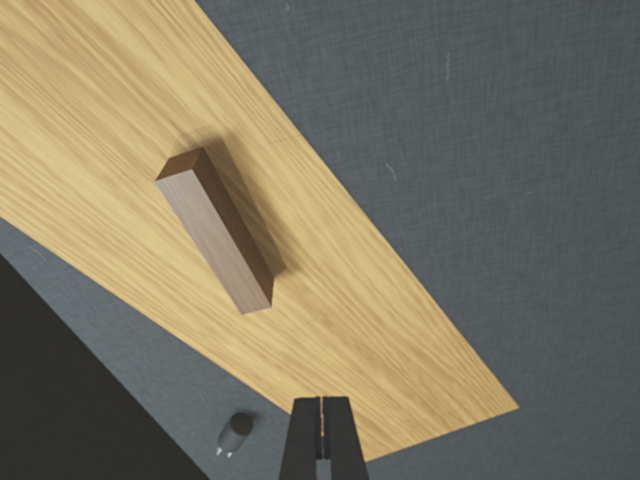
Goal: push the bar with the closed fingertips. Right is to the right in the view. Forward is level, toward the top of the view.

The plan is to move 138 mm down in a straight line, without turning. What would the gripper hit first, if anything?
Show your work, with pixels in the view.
Path of the gripper's tip: [321, 401] to [315, 168]
Height above the table: 182 mm to 44 mm
Nothing is in the way.
Answer: Nothing
